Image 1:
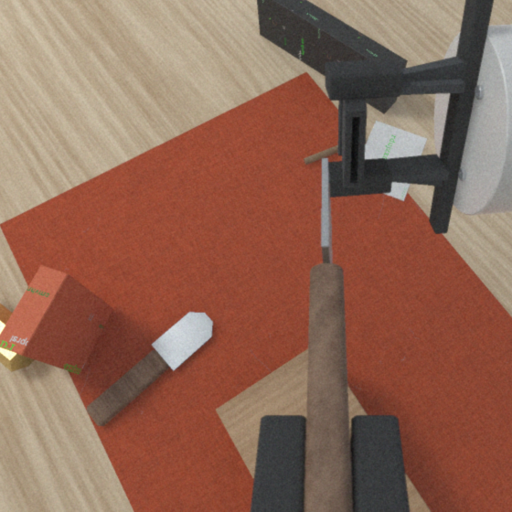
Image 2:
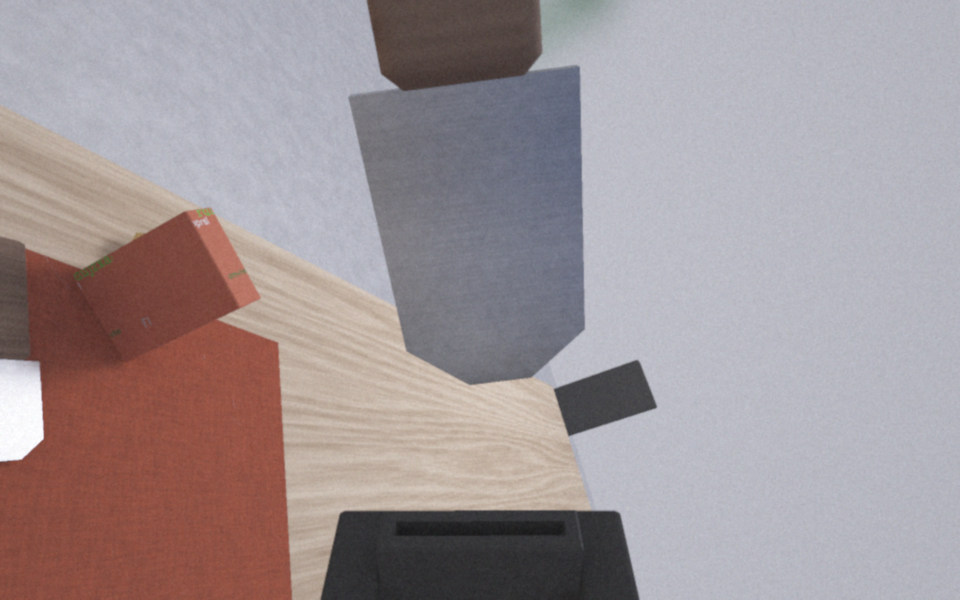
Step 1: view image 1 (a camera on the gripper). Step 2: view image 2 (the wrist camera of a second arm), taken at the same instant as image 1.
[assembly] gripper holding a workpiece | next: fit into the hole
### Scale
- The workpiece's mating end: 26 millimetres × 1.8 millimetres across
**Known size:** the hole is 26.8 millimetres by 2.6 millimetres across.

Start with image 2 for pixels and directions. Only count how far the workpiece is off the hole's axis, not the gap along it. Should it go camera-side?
Yes.
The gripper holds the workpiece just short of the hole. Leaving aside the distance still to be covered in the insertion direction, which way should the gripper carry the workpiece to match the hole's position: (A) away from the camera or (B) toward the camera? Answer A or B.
B
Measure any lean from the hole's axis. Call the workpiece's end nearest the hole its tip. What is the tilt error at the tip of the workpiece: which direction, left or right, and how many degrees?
Right, 7°
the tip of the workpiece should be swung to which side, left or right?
left
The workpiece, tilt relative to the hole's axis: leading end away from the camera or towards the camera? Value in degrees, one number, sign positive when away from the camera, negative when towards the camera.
0
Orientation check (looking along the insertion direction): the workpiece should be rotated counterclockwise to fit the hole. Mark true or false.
False
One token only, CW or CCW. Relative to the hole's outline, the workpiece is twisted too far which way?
CCW
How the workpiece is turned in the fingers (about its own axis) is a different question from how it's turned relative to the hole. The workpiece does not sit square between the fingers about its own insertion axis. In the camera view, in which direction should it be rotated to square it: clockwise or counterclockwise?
Clockwise
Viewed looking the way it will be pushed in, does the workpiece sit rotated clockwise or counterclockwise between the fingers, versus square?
counterclockwise
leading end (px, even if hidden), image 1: (326, 176)
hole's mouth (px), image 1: (354, 151)
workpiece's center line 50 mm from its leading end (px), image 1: (328, 302)
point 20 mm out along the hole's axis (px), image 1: (357, 181)
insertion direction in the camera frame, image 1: [0.01, -0.63, 0.78]
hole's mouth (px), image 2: (479, 528)
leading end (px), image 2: (500, 379)
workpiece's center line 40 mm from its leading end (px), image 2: (467, 109)
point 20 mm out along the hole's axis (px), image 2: (479, 434)
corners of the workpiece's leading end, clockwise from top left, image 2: (469, 381), (530, 374), (531, 377), (469, 385)
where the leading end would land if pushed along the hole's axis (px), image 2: (497, 477)
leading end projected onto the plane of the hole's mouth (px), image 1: (326, 144)
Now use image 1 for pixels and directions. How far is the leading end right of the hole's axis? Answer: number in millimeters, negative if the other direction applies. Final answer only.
-10
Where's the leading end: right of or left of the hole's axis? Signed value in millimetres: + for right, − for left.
-10
